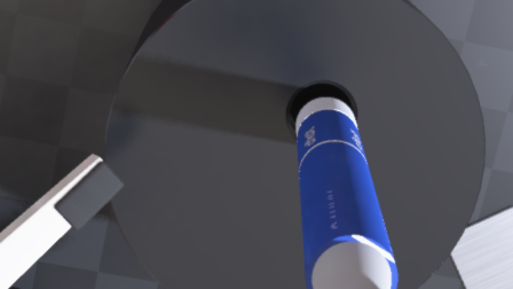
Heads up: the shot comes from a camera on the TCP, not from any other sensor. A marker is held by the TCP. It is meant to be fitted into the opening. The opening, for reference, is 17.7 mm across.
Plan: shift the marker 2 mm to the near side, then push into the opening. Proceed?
No. Tilt the marker's back end 2.8 degrees right, pivoting on its leading end. Then make that move, and slide it straight in.
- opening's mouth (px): x=321, y=115
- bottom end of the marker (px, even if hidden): x=325, y=125
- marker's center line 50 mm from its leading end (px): x=337, y=194
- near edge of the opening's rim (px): x=311, y=86
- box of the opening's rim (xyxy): [290, 84, 353, 145]
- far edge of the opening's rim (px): x=331, y=143
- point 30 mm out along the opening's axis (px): x=334, y=151
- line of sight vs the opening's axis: 18.2 degrees
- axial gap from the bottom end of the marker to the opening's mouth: 4 mm
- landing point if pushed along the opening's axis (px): x=324, y=120
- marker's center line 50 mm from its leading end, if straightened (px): x=349, y=195
